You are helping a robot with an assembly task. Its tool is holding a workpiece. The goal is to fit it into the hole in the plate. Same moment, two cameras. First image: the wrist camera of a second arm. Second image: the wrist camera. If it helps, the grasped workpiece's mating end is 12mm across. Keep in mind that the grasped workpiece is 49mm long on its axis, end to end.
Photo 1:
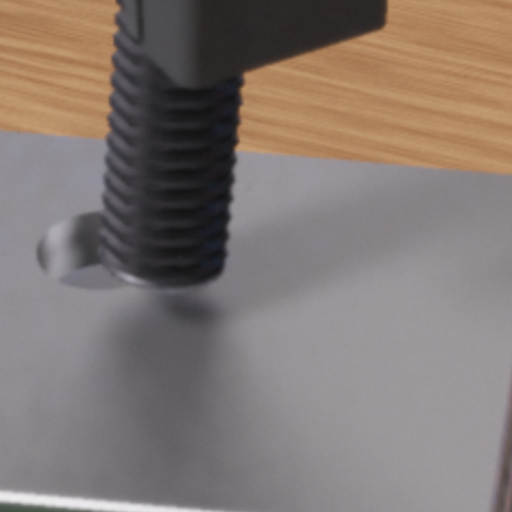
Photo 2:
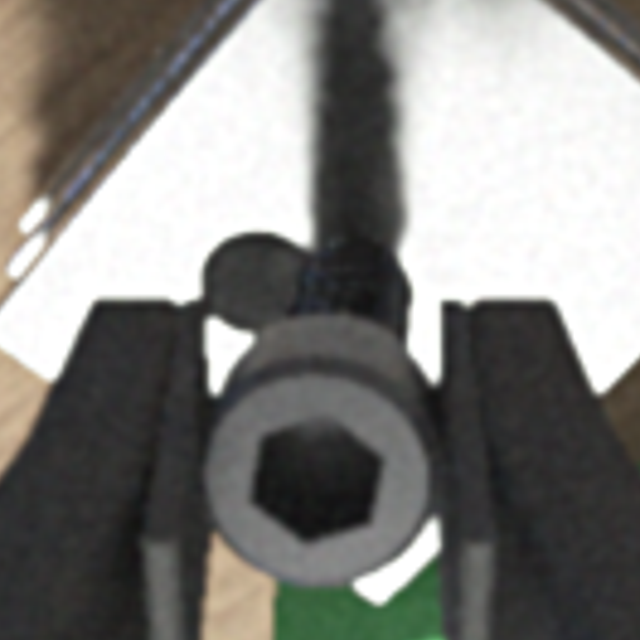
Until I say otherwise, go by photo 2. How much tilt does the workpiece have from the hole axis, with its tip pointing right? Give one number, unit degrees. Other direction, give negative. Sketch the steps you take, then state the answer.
Tip at (357, 291)
30 mm back along its center line: (335, 393)
If it were straight, that would be at (360, 453)
The difference has a component of 27.7 px left
At about 11.96 px/mm, that's 27.7 / 11.96 = 2.3 mm
Its tail end leans asin(2.3 / 30) = 4° that way, so its tip points right
Final answer: +4
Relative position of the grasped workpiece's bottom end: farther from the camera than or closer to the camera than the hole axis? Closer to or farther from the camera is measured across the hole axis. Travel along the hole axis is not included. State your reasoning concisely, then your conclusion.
Photo 2: tip at (357, 291), hole at (258, 283)
Photo 1: tip at (162, 264), hole at (104, 249)
Let g be the gap along the axis, d the offset away from photo 2's camera, and s the offset to the right in photo 2
s ≈ 9.9 mm
In photo 2 it looks 0.0 mm out along the axis: 0.45 g + 0.89 d - 0.05 s = 0.0
In photo 1 it looks -1.7 mm out along the axis: 0.81 g - 0.22 d - 0.54 s = -1.7
Solving: g = 4.1 mm, d = -1.5 mm
Final answer: closer
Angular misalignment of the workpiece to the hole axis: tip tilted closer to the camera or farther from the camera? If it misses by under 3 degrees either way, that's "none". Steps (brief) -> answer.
If it were straight, the workpiece would be seen about 27° from end-on
It's seen about 17° from end-on
Its tail end leans 27 - 17 = 10° closer to the camera, so its tip points farther from the camera
Final answer: farther
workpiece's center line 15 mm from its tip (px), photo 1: (174, 114)
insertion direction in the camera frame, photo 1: [-0.04, 0.76, 0.65]
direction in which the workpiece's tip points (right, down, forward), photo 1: [-0.15, 0.85, 0.51]
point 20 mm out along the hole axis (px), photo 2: (249, 381)
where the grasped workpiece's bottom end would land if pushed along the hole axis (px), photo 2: (356, 273)
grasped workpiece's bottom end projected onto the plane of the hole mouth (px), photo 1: (164, 300)
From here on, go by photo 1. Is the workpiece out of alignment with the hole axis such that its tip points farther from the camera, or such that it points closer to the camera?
closer
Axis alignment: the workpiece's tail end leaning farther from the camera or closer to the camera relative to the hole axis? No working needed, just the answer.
farther
